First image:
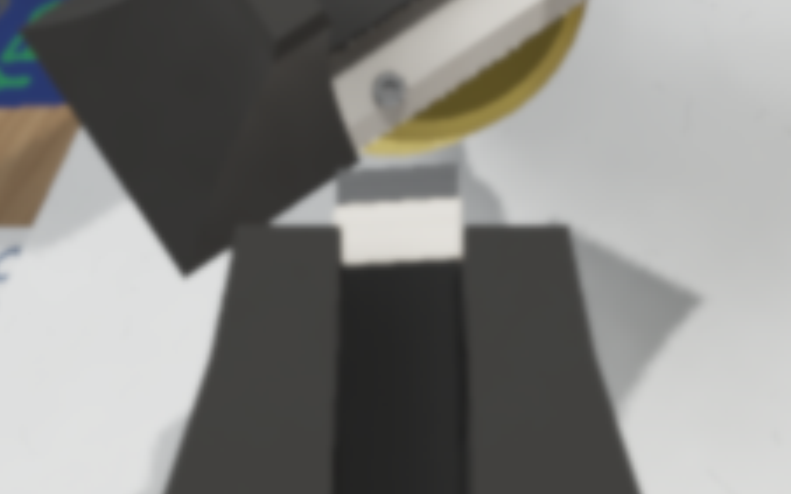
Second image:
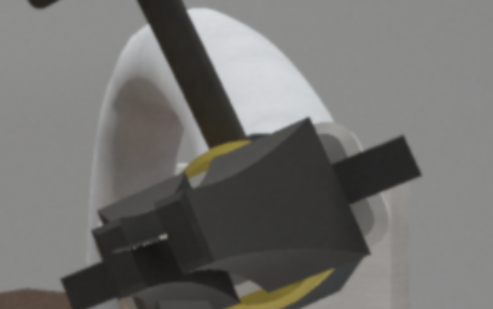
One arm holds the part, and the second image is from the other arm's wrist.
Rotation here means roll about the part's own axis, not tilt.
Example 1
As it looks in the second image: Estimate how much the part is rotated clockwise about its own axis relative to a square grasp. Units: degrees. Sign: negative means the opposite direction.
5.3
